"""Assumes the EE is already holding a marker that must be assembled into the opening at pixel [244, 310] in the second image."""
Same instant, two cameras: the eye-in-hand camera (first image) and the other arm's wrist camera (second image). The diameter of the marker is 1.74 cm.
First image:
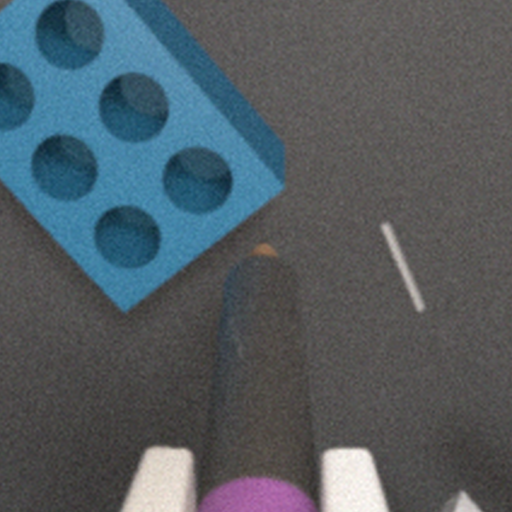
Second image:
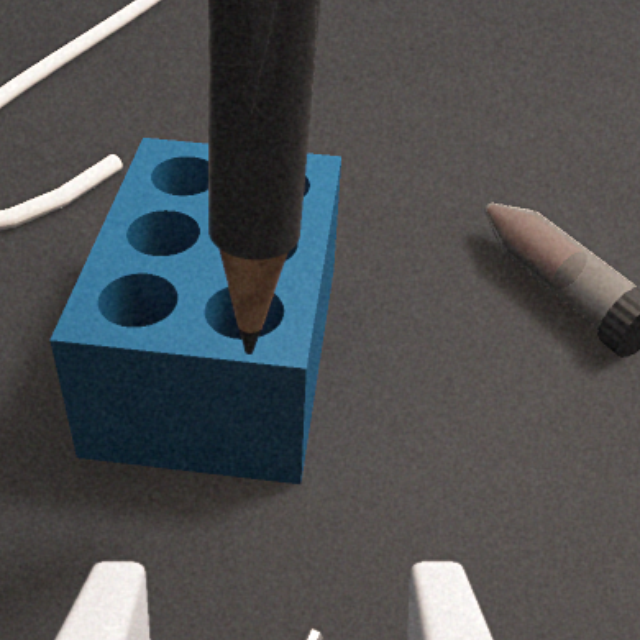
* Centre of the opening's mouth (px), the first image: [197, 180]
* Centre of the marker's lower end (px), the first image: [263, 243]
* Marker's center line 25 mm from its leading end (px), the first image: [262, 278]
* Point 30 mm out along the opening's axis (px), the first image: [184, 219]
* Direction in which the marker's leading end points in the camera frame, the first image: [-0.02, -0.28, 0.96]
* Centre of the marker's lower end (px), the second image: [249, 351]
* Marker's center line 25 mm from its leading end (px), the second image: [253, 261]
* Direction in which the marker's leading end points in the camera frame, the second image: [-0.08, 0.74, 0.67]
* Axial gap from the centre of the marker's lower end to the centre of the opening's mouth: 9.6 mm
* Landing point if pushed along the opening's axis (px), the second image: [249, 382]
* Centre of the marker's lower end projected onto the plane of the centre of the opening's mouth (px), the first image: [264, 230]
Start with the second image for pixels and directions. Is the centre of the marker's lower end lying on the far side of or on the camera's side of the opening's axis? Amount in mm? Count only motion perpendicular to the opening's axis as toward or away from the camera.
22.6 mm to the camera's side
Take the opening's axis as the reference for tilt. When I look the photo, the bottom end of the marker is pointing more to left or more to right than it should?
left
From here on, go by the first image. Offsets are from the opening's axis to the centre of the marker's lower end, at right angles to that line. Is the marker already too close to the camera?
No
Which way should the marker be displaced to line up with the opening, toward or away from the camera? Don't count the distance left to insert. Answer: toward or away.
toward
